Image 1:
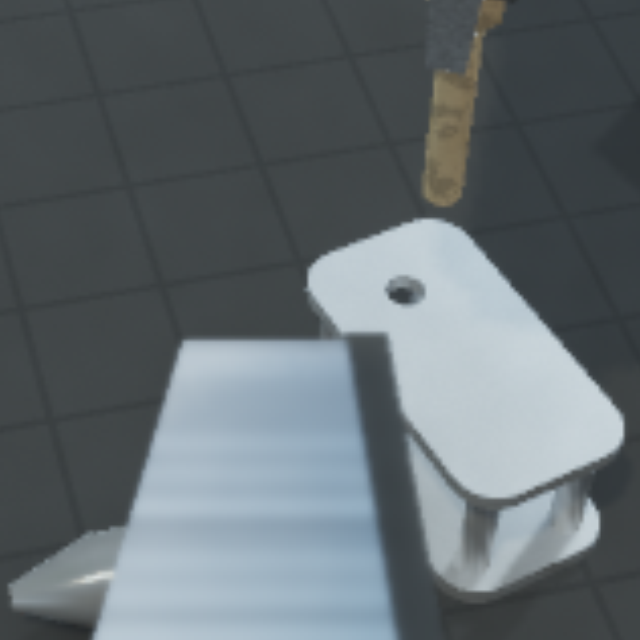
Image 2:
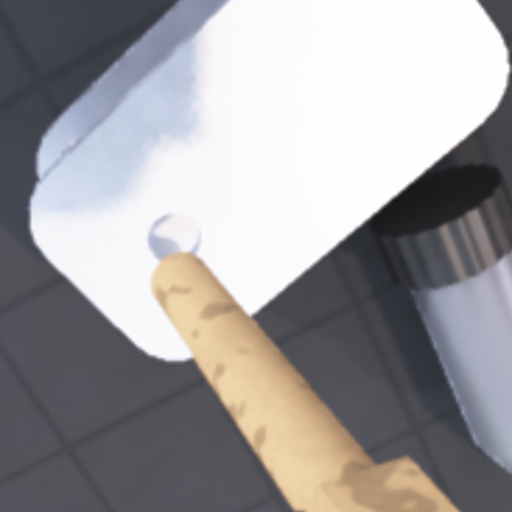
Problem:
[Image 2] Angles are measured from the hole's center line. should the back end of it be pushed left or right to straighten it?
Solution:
left
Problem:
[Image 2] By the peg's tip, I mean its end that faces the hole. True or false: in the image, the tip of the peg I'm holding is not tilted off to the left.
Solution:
False
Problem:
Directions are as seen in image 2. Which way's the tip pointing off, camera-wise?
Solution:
Toward the camera.
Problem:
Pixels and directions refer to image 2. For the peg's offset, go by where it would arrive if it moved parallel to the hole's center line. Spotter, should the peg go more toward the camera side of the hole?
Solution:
No
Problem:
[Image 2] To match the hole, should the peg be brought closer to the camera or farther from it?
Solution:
Farther
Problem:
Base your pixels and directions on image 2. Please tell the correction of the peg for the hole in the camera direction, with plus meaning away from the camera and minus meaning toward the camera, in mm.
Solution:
+3.3 mm
